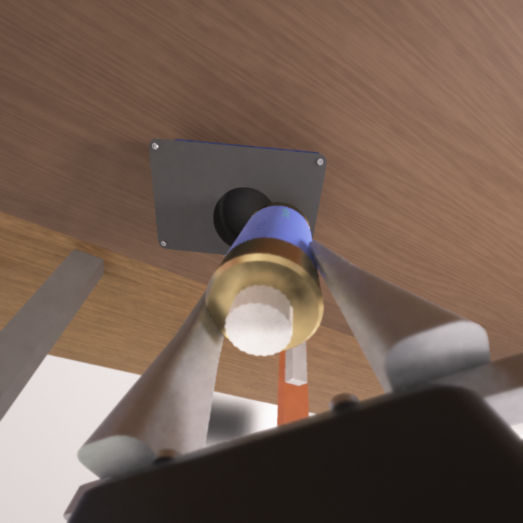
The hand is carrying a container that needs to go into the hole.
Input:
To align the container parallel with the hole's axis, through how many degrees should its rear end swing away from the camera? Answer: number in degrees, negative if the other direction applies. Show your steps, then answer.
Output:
If it were straight, the container would be seen about 17° from end-on
It's seen about 19° from end-on
Its rear end leans 19 - 17 = 2° farther from the camera, so its leading end points closer to the camera
So: -2
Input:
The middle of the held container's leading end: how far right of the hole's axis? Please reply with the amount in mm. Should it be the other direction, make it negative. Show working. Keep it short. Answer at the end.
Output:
Leading end at (278, 232), hole at (245, 220)
Gap along the axis ≈ 17.1 mm
Pushed straight in, it lands at (278, 227)
Its miss has a component of 33.8 px right
Scale that way ≈ 1.15 px/mm
Offset = 33.8 / 1.15 = 29.4 mm
So: 29.4
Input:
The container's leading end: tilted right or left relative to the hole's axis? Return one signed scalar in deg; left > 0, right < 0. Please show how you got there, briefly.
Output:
Leading end at (278, 232)
50 mm back along its center line: (272, 258)
If it were straight, that would be at (278, 256)
The difference has a component of 4.9 px left
At about 1.64 px/mm, that's 4.9 / 1.64 = 3.0 mm
Its rear end leans asin(3.0 / 50) = 3° that way, so its leading end points right
So: -3
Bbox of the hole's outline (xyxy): [213, 187, 277, 250]
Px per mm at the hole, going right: 1.2
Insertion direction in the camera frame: [0.06, -0.40, 0.91]
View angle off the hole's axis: 16°
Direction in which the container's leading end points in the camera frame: [0.13, -0.43, 0.89]
